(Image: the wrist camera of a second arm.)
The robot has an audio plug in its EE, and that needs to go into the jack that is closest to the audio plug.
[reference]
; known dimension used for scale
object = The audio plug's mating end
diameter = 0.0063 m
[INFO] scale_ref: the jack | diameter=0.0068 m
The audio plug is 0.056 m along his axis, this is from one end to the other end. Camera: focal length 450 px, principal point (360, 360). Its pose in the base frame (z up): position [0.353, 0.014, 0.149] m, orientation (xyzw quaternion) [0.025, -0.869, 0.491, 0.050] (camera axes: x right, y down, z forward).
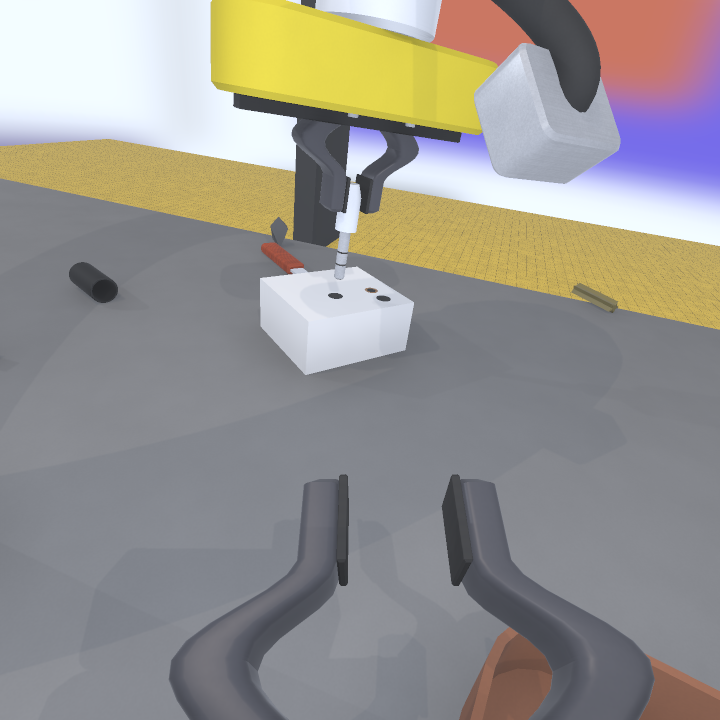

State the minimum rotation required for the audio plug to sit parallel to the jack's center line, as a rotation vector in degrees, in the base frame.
[-2, 3, 0]
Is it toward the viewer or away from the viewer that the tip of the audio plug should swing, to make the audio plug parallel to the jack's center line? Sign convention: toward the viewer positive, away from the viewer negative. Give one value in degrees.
-2
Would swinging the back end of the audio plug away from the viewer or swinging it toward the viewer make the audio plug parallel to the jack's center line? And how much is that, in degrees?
Toward, 2 deg
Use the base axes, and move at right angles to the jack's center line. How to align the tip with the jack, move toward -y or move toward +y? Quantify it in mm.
-y, 1 mm
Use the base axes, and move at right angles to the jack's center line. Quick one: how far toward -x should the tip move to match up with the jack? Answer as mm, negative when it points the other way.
-1
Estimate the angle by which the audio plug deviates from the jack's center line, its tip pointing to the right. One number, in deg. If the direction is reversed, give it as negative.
-3
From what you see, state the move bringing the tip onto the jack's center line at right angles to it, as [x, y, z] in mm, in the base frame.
[1.1, -0.6, 0.0]
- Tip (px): (338, 278)
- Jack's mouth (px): (335, 295)
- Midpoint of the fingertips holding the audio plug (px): (349, 210)
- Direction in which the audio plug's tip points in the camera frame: [-0.16, 0.86, 0.48]
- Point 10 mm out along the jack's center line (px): (336, 281)
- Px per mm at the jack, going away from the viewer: 0.6
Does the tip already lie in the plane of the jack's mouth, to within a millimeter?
No
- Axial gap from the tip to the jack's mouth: 12 mm
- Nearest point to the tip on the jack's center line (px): (337, 277)
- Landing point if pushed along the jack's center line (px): (337, 296)
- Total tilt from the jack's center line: 3 deg
